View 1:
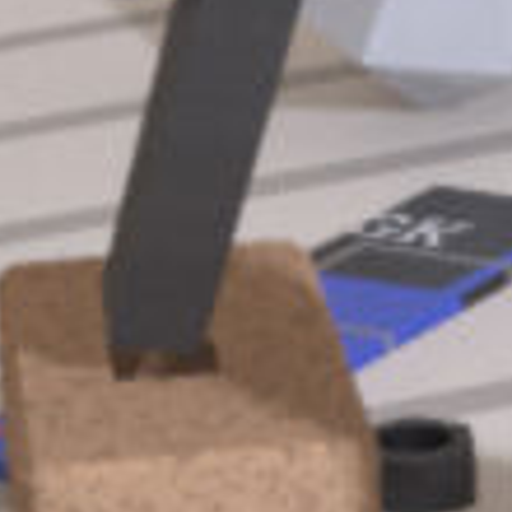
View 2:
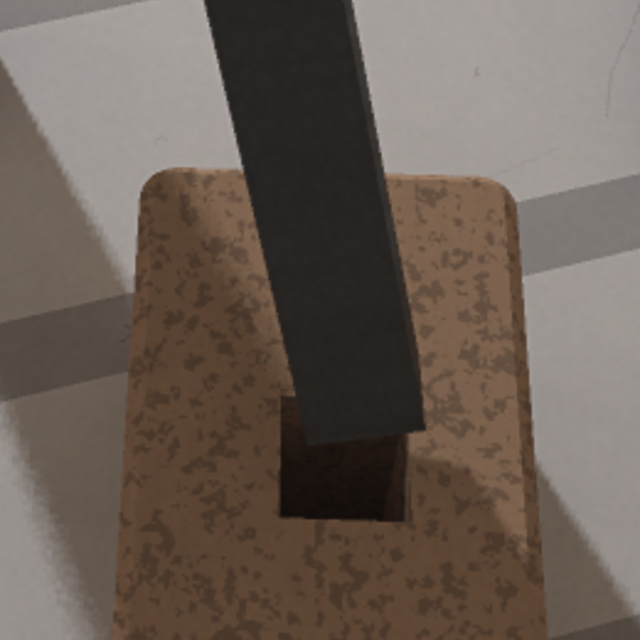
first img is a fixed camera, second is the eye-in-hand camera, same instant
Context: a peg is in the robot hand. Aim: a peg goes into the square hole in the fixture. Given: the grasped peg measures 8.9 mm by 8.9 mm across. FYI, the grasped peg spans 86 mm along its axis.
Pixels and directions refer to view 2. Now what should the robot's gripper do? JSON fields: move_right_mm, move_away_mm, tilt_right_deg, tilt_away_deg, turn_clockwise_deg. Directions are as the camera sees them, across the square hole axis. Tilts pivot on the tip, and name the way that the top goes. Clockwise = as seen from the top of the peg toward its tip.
{"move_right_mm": -0.7, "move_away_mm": -2.8, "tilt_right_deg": 17, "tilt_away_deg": -24, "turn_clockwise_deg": 2}
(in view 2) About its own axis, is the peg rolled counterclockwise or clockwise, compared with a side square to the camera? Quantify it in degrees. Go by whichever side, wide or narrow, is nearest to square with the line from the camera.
6° clockwise
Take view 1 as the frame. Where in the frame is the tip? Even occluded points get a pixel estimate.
(150, 318)
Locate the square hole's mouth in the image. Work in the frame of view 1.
(163, 360)
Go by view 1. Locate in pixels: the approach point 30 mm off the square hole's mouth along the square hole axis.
(144, 51)
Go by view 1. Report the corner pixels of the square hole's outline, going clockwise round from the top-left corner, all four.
(106, 348), (212, 338), (221, 373), (114, 383)
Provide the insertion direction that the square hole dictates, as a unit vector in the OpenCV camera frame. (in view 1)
[0.08, 0.88, 0.46]
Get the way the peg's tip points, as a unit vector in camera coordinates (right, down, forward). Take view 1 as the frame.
[-0.16, 0.60, 0.78]
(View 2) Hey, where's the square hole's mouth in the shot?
(345, 457)
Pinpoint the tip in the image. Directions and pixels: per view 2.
(364, 399)
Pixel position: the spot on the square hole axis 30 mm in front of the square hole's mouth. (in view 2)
(374, 277)
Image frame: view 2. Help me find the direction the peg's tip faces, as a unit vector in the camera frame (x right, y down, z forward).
[0.21, 0.85, 0.48]
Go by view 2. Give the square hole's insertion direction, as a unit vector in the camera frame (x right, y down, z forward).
[0.00, 0.56, 0.83]
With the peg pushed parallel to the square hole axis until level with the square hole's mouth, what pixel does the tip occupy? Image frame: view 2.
(359, 426)
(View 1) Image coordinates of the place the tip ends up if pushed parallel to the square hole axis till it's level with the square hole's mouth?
(153, 370)
